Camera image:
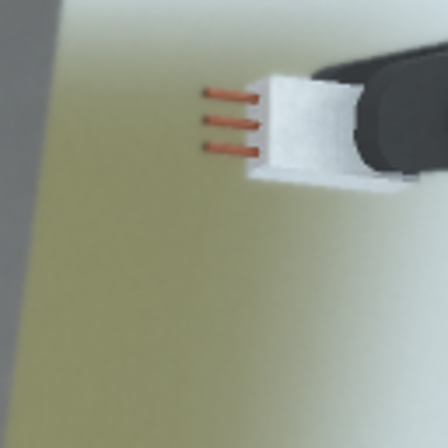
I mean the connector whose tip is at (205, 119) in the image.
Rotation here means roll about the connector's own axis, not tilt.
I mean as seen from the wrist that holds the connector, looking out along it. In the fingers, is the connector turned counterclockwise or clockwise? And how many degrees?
clockwise, 17.3°
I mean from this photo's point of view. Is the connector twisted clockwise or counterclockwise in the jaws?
counterclockwise
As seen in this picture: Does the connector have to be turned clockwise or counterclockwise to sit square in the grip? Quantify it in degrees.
clockwise, 17.3°
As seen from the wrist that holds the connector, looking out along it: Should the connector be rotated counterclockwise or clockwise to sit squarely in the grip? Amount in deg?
counterclockwise, 17.3°
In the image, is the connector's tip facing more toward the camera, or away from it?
toward
